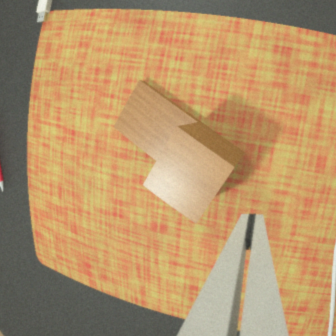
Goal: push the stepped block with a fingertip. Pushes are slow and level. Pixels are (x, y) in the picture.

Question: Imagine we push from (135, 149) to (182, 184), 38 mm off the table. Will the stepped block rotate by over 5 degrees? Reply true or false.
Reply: true
